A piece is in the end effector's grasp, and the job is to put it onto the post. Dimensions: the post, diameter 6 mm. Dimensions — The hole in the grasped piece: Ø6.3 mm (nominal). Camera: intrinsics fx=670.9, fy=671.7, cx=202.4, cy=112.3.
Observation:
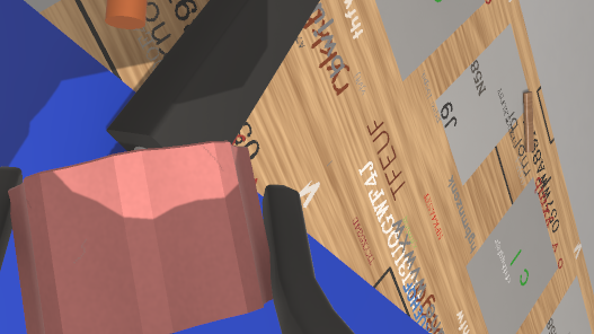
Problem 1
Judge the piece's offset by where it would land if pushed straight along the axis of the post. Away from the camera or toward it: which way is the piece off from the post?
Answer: away

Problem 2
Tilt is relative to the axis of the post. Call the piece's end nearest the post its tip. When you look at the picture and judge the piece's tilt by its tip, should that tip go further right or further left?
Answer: The tip should go further right.

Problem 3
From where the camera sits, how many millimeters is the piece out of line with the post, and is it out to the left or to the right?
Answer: 2.5 mm, to the right

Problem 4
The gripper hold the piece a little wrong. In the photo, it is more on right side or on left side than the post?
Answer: Right side
